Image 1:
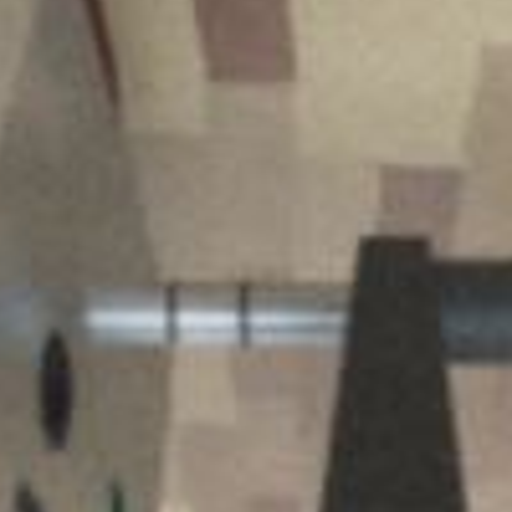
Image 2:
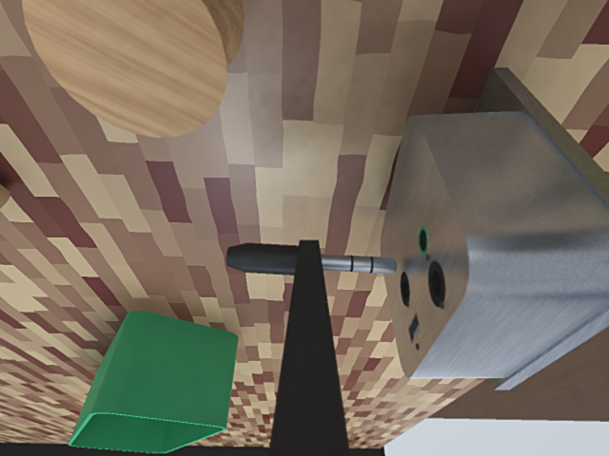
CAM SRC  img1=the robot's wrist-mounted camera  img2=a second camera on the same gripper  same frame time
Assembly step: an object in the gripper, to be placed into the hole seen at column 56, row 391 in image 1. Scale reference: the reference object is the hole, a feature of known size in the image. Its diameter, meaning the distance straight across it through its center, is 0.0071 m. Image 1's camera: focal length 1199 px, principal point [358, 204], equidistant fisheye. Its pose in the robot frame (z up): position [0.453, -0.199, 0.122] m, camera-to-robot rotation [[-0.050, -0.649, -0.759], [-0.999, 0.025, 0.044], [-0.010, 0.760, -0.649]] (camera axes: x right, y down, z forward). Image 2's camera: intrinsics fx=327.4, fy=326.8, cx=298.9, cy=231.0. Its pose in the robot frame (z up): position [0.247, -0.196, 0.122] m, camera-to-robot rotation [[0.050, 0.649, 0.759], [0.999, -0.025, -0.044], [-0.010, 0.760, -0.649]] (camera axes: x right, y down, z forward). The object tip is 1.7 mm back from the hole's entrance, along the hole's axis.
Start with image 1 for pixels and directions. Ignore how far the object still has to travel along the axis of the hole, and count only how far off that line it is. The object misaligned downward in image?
No
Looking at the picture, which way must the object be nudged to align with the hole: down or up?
Down
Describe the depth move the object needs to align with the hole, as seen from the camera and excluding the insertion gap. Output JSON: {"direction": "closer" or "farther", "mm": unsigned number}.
{"direction": "closer", "mm": 5.6}
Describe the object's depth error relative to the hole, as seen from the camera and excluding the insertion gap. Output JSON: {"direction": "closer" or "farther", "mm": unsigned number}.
{"direction": "farther", "mm": 5.6}
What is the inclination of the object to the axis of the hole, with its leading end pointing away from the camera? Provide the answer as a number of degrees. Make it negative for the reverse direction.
-5
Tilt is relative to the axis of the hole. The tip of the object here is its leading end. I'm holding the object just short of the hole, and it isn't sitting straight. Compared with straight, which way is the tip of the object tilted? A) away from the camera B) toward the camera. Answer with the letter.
B
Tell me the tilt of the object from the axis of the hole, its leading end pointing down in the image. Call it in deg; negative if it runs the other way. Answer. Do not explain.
-1
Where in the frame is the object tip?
[86, 311]
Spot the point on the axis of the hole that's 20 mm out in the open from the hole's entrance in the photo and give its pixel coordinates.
[250, 391]
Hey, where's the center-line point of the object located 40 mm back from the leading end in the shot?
[463, 312]
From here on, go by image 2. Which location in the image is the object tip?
[395, 266]
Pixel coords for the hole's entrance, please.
[404, 288]
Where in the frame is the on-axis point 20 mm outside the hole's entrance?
[349, 289]
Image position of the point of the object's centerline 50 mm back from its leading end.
[265, 258]
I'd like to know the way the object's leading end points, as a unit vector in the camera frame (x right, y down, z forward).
[1.00, 0.06, -0.01]
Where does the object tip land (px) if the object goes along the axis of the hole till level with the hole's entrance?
[399, 266]
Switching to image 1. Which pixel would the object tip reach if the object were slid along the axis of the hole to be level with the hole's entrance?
[70, 312]
